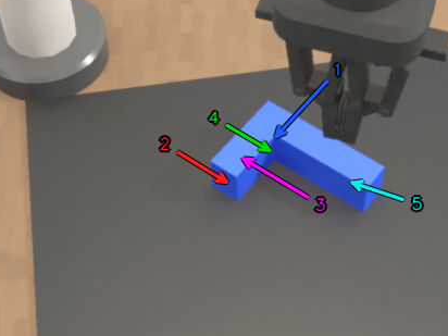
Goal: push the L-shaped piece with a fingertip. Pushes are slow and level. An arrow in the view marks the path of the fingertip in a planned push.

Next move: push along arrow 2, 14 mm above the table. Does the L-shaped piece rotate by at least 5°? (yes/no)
yes
